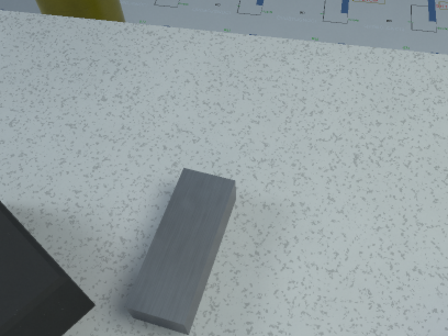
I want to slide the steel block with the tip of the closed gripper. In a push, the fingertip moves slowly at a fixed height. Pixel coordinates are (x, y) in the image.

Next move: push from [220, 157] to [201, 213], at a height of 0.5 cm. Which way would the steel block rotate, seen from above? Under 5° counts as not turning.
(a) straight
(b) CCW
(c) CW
a

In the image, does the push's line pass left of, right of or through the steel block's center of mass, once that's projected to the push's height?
Through it

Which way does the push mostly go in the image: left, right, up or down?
down
